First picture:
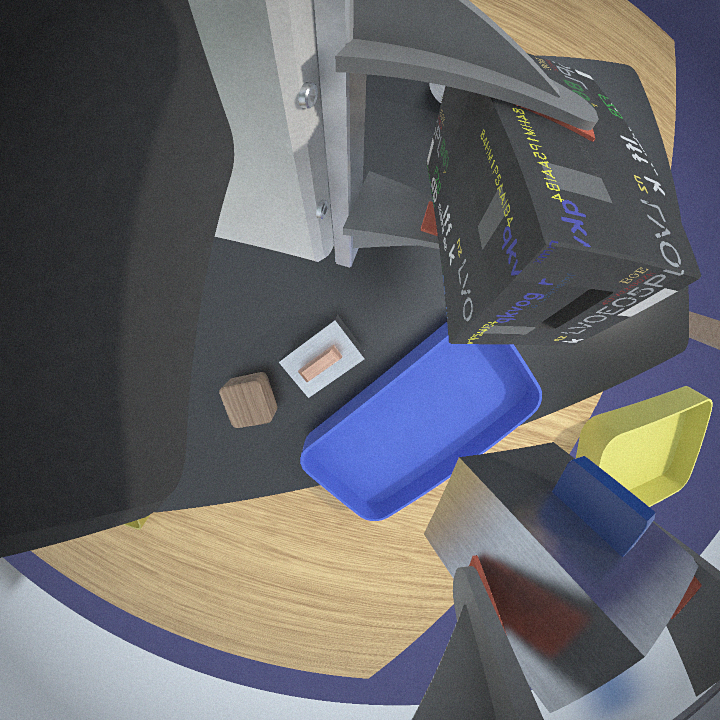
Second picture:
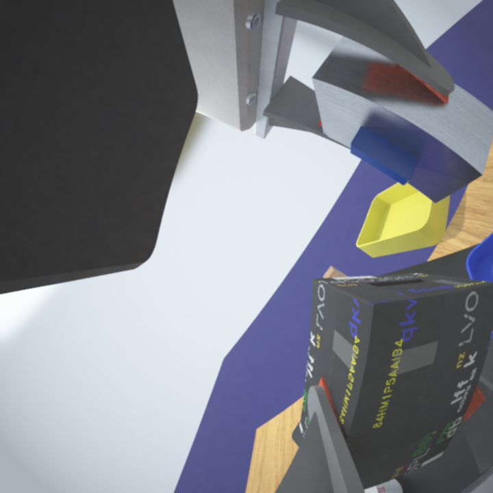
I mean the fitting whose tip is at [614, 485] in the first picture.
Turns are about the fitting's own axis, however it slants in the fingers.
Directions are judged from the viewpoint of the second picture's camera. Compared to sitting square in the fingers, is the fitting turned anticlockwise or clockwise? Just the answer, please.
anticlockwise
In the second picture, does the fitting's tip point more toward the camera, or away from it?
toward
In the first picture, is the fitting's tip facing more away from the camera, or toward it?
toward
